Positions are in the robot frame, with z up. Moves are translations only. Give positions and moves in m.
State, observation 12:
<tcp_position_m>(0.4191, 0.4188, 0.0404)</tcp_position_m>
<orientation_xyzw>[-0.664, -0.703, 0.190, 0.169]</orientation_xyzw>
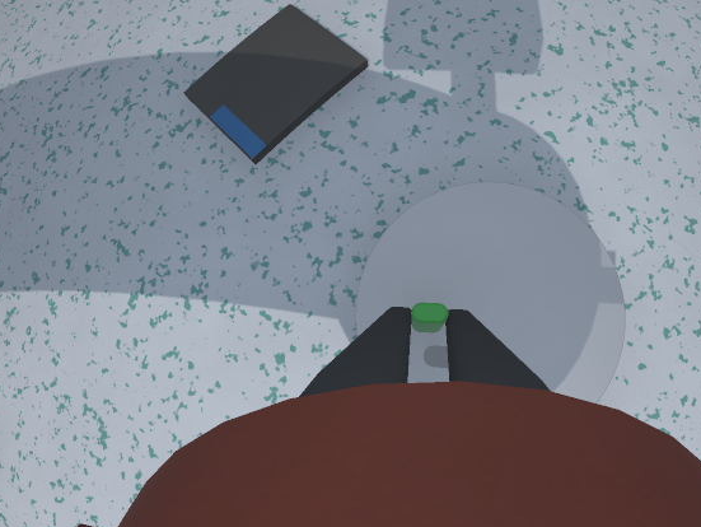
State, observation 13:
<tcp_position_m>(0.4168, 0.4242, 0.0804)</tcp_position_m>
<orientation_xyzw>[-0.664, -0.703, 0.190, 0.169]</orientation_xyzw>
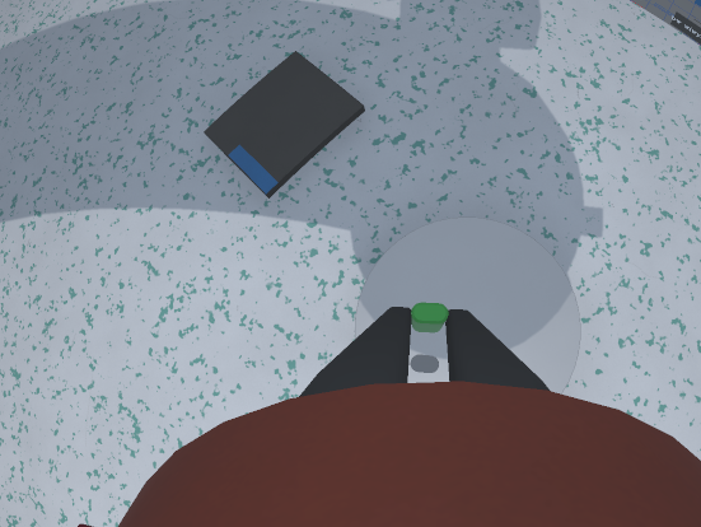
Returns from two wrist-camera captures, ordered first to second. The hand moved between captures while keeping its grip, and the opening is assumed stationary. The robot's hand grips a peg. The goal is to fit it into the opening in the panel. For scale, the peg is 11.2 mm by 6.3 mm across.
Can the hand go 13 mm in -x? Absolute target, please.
(0.4038, 0.4242, 0.0804)
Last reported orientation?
[-0.664, -0.703, 0.190, 0.169]
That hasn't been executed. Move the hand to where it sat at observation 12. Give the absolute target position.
(0.4191, 0.4188, 0.0404)
